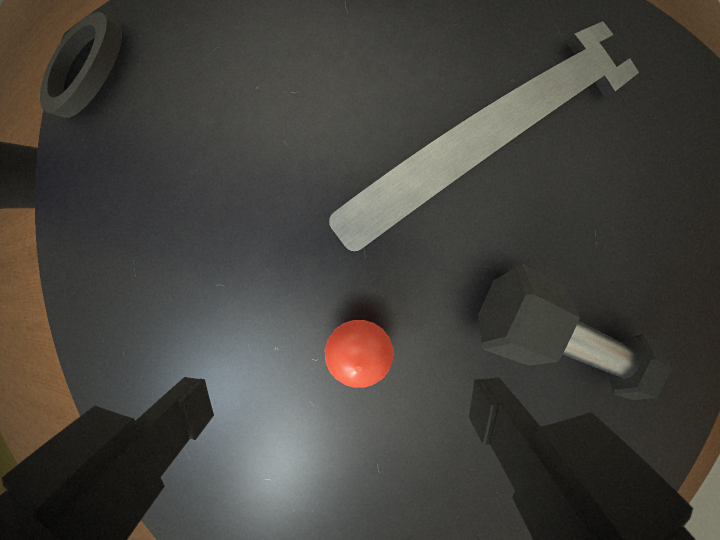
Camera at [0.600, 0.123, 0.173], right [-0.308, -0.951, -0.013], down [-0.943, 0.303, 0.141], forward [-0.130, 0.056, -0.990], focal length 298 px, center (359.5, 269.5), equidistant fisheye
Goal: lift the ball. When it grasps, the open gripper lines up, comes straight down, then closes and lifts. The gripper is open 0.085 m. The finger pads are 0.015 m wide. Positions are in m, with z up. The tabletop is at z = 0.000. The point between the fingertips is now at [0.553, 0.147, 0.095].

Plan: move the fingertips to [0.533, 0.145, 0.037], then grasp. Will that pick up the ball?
No.

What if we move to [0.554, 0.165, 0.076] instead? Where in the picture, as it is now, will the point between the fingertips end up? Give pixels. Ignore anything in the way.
[295, 384]

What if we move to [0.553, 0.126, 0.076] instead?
[397, 361]
